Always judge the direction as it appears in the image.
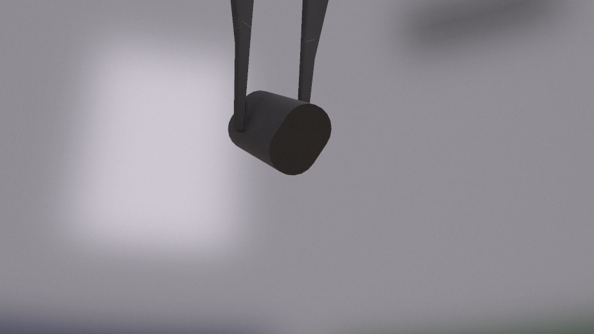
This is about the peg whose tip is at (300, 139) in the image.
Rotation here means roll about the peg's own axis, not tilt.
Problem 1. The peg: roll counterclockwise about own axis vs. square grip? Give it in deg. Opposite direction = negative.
-23
